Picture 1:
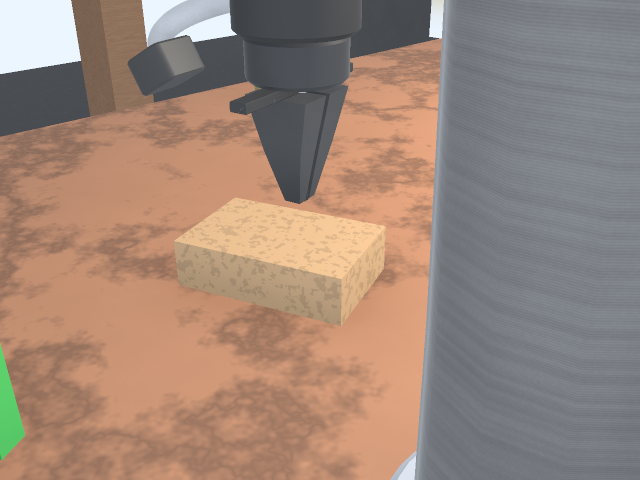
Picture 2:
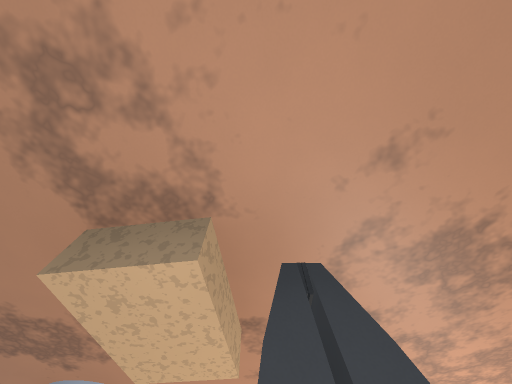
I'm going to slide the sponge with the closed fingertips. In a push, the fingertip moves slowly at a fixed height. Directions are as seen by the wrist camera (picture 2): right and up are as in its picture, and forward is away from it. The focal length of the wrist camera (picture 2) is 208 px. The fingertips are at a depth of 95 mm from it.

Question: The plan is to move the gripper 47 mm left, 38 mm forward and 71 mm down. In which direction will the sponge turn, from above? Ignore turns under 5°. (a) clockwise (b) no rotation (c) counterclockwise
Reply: a

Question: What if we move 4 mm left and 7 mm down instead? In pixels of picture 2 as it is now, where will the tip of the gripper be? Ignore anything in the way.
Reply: (290, 285)

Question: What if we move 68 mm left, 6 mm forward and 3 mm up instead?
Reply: (157, 258)

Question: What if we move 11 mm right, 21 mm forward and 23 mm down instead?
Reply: (311, 297)

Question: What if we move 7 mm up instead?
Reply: (299, 255)
